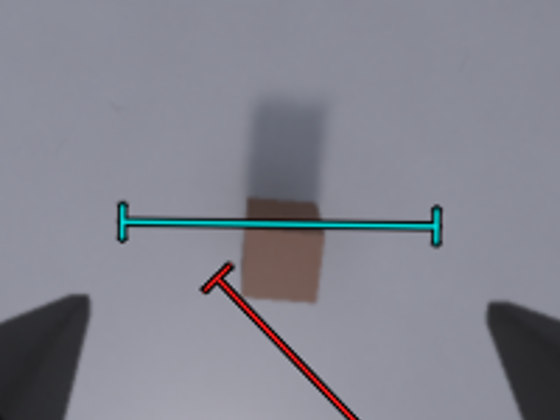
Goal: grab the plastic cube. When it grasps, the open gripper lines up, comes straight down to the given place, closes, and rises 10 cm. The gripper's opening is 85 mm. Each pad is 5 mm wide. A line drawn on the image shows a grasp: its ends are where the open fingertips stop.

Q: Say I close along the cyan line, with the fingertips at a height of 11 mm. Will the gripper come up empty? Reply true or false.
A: false
